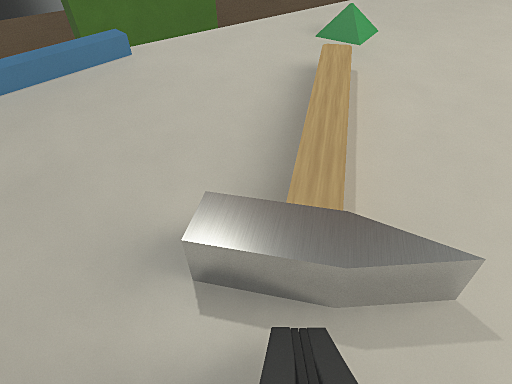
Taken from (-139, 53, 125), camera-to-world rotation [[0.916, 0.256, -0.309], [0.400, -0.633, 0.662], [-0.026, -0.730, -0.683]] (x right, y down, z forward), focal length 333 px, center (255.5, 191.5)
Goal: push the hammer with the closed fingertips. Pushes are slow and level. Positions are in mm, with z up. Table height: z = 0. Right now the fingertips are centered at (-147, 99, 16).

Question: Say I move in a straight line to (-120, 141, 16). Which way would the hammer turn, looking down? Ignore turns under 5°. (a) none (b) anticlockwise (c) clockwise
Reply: b
